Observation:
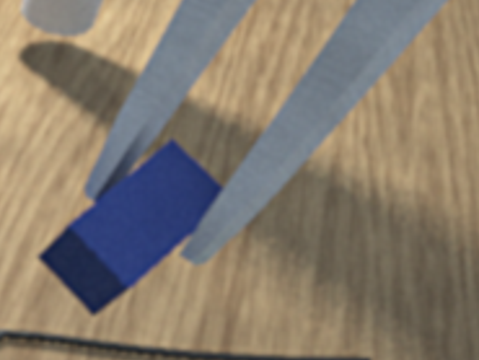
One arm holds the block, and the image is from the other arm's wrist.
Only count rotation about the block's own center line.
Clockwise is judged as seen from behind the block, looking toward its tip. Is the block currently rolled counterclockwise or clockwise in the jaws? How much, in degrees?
counterclockwise, 22°
